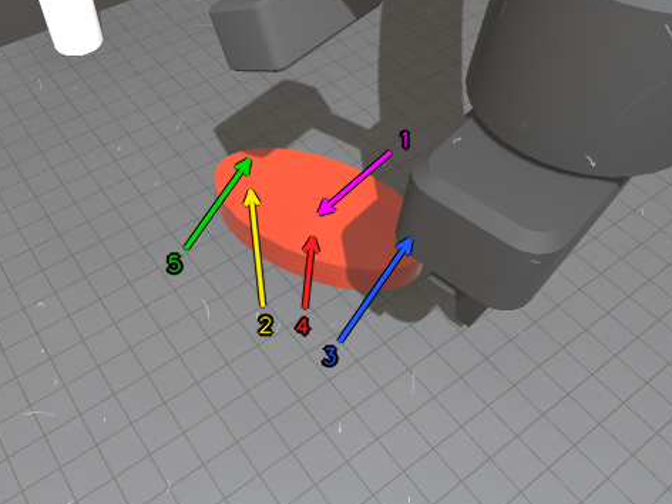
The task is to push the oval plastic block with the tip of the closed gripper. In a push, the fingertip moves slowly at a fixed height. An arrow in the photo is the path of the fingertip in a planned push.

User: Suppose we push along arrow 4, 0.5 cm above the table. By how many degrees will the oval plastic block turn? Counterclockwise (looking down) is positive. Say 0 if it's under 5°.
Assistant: 0
